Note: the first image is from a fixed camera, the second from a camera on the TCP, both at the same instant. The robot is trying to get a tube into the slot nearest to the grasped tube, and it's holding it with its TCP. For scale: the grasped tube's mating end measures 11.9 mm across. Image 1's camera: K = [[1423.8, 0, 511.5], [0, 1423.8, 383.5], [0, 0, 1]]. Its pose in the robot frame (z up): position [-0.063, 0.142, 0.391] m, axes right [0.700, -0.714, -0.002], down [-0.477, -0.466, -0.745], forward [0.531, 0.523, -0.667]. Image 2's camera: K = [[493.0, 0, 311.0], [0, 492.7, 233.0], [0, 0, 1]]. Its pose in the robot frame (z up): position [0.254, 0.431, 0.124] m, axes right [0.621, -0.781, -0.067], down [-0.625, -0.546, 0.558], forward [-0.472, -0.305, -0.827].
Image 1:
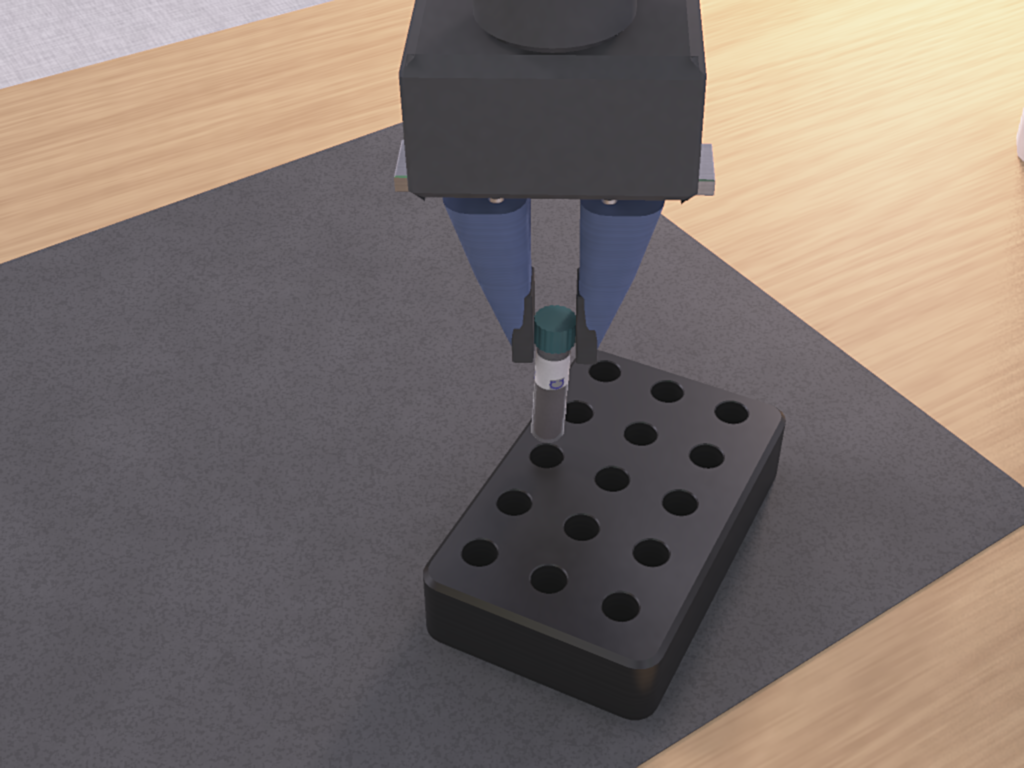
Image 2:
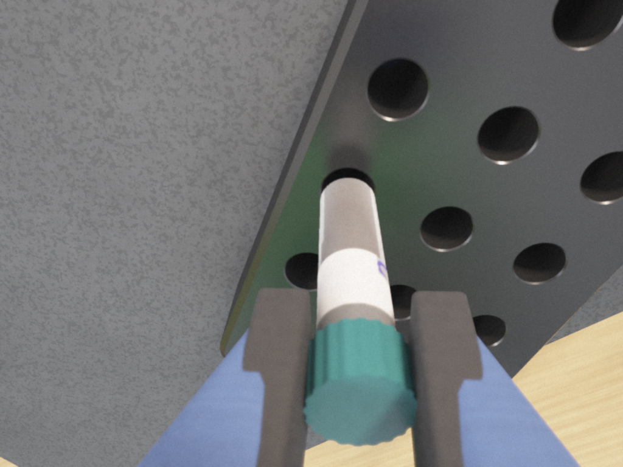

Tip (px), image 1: [547, 432]
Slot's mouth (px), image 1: [546, 455]
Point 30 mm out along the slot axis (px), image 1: [547, 395]
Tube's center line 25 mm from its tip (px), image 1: [551, 381]
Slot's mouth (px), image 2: [347, 192]
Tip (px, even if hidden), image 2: [347, 200]
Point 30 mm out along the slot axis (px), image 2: [346, 271]
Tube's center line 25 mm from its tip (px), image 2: [352, 271]
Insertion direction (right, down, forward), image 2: [0.07, -0.56, 0.83]
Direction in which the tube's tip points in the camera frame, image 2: [0.03, -0.56, 0.83]
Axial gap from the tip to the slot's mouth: 8.8 mm
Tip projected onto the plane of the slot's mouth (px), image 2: [347, 181]
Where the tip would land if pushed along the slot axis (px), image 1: [547, 449]
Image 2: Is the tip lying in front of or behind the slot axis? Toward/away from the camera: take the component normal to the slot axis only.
In front
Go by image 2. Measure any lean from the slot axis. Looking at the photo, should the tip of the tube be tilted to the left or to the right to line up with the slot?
To the right.
